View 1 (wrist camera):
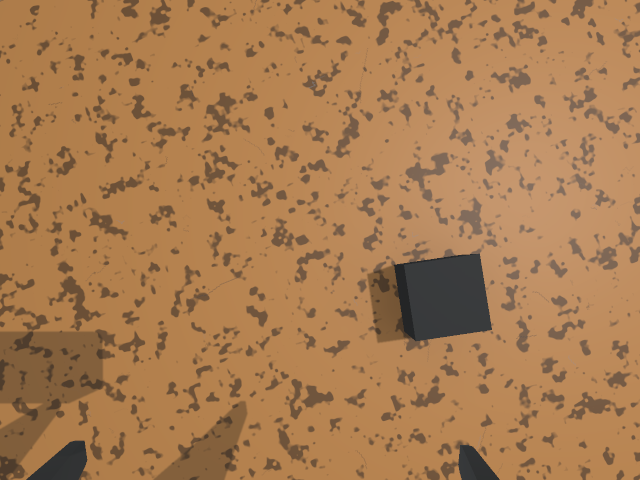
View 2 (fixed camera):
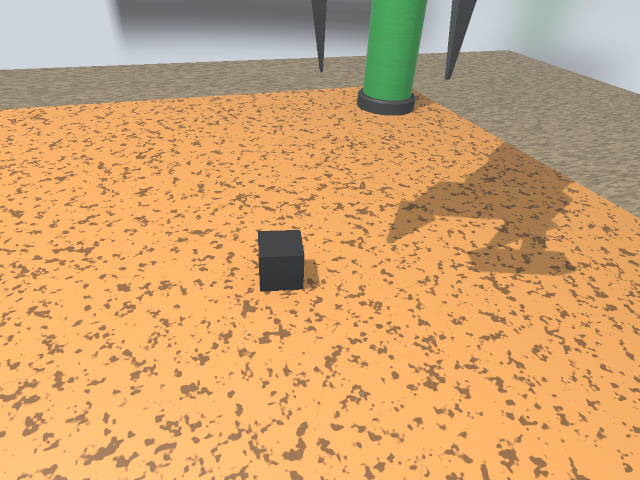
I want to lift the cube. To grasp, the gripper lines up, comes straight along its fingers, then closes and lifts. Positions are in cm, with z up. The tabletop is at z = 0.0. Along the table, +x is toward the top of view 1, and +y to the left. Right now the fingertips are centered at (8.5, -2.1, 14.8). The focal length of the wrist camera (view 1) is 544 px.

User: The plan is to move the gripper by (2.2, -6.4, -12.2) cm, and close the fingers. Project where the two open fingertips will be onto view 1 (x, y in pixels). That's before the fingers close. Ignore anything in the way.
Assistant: (357, 300) and (535, 302)

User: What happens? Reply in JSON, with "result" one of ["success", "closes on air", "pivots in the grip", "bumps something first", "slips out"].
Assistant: {"result": "success"}

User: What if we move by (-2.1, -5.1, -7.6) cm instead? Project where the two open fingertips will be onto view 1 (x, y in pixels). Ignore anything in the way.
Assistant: (328, 437) and (552, 439)

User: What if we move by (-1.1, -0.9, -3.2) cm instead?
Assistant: (173, 448) and (464, 452)

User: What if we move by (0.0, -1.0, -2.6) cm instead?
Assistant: (170, 413) and (473, 417)
